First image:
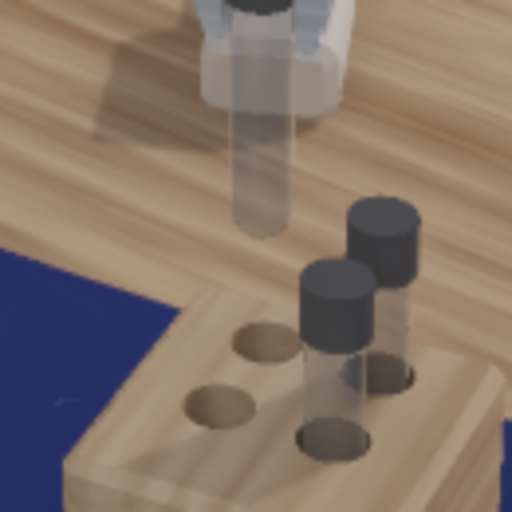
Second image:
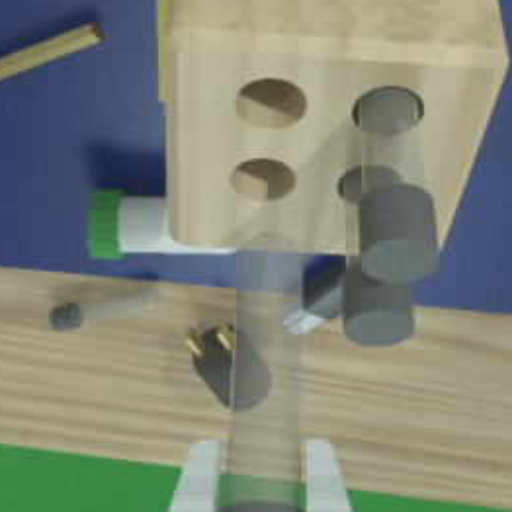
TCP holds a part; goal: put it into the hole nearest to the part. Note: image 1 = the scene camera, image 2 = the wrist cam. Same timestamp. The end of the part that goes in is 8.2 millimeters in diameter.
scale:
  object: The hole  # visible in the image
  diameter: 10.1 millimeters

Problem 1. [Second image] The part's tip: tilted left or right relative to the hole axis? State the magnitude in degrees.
1° right
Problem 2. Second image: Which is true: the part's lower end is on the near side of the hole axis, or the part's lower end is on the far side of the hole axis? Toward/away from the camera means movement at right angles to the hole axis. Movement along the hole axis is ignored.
Far side
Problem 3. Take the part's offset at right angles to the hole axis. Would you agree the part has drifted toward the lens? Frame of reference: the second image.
No
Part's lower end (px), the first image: (261,232)
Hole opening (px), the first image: (266,342)
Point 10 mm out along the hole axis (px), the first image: (268,282)
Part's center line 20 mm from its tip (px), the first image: (261,106)
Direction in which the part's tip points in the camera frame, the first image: [0.05, 0.92, 0.40]
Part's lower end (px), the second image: (270,238)
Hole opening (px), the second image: (270,104)
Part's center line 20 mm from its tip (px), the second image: (266,376)
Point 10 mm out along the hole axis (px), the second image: (270,159)
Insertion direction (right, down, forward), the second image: [0.01, -0.80, 0.59]
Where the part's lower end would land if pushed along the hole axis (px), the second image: (272,123)
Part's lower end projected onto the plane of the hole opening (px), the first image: (259,358)
